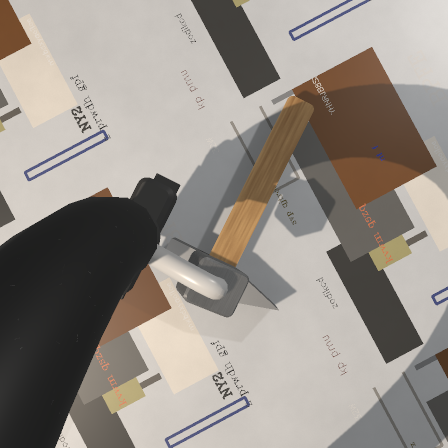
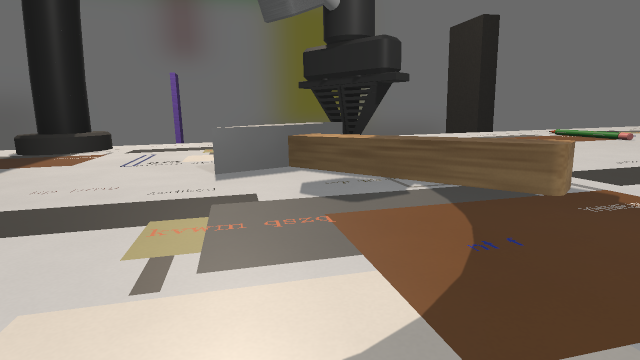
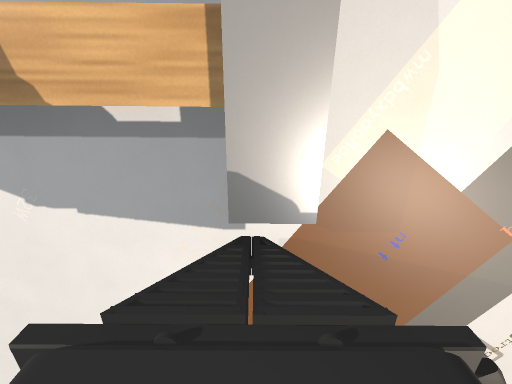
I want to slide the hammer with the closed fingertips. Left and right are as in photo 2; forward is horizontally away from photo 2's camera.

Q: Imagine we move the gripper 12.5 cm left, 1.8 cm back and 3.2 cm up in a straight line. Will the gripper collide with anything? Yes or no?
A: Yes
